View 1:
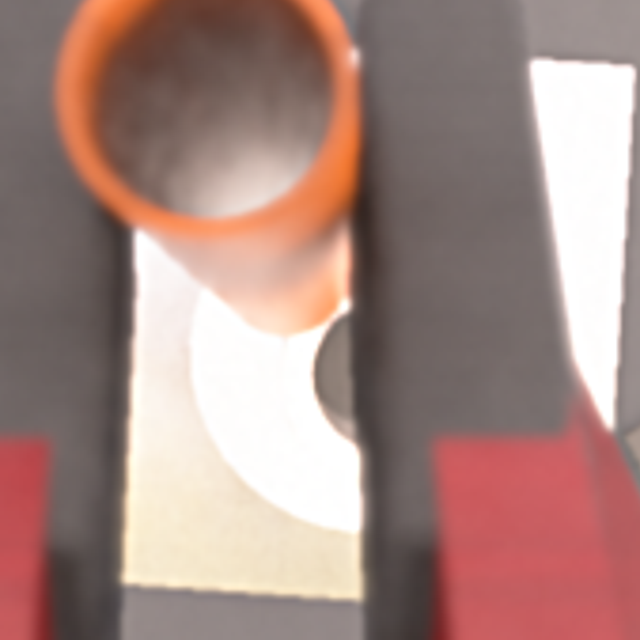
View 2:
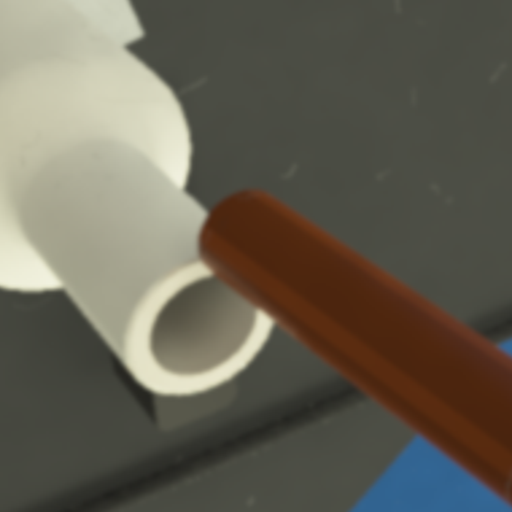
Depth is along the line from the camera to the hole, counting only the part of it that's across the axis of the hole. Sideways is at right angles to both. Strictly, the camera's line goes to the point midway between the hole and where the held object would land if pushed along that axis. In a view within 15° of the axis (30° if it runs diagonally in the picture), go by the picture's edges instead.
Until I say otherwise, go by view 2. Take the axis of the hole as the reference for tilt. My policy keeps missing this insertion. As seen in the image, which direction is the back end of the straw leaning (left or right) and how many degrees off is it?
Right, 4.2 degrees

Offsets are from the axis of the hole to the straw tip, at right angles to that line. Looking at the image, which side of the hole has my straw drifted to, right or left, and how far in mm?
Right, 8.6 mm

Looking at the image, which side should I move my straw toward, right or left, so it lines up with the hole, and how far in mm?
Left, 8.6 mm

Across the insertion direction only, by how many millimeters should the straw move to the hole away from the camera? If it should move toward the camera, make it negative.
+5.9 mm

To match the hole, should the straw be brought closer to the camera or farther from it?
Farther

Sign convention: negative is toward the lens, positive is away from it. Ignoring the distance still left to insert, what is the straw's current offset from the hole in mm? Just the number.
-5.9
